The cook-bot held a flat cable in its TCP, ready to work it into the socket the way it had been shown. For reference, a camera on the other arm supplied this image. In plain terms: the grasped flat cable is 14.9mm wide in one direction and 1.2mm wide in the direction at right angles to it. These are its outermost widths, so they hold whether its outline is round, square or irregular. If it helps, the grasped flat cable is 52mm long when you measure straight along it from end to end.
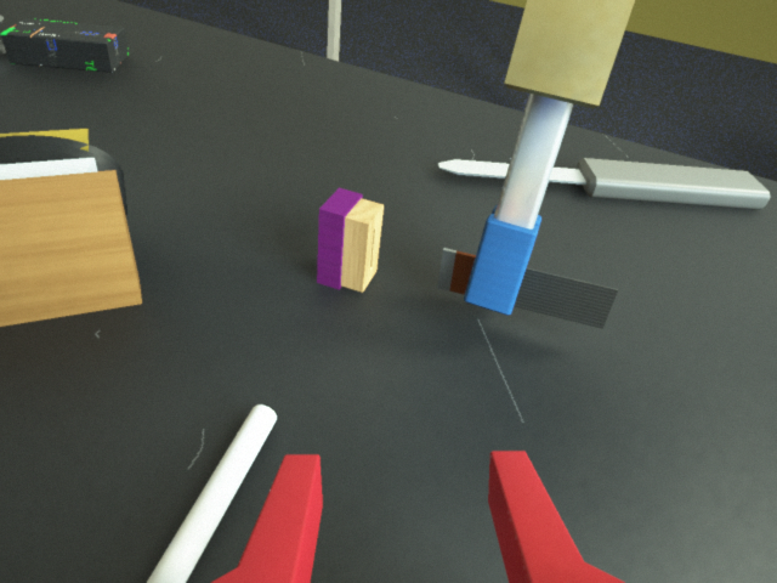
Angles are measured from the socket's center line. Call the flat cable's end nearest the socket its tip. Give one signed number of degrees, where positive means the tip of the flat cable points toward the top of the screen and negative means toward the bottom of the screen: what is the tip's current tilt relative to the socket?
-2.9
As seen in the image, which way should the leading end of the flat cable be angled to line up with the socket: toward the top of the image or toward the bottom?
top
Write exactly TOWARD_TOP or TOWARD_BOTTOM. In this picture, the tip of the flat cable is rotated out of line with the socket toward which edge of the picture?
TOWARD_BOTTOM
